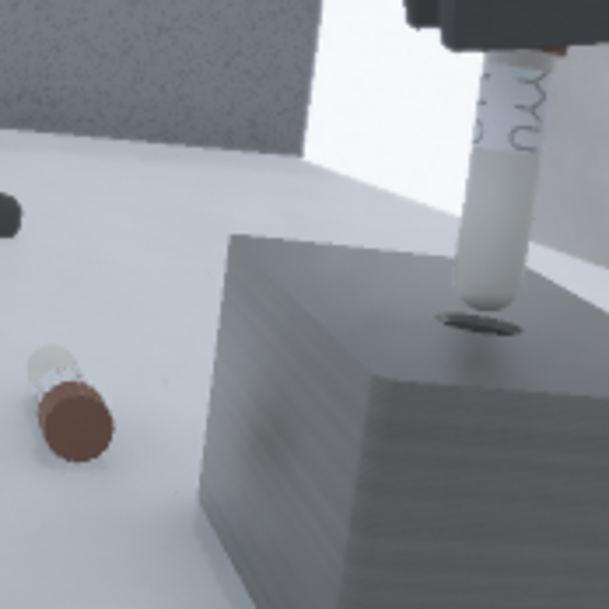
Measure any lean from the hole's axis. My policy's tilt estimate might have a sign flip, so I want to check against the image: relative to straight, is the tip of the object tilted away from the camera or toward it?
The tip is tilted toward the camera.

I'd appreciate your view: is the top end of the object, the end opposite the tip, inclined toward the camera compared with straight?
No
